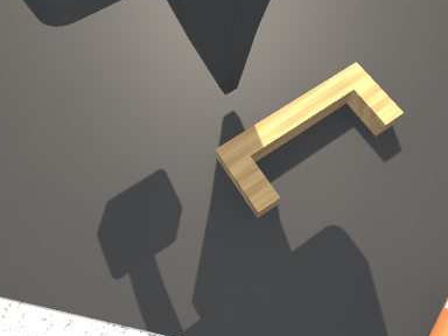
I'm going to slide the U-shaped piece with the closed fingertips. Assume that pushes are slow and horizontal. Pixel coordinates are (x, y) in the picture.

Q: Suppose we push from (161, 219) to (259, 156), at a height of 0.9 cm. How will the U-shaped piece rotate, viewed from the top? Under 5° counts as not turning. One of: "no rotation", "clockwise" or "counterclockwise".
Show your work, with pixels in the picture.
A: In the picture, it goes mostly right.
The center of mass is at (302, 127).
The push's line passes through the center of mass.
Pushing right, through the center of mass, slides it with almost no turn.
Answer: no rotation
